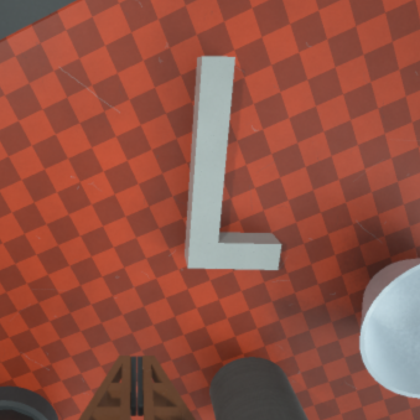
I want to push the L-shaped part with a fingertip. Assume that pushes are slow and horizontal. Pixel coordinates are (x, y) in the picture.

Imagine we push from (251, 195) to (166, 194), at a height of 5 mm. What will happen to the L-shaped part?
It slides, and turns clockwise by about 30° (seen from above).
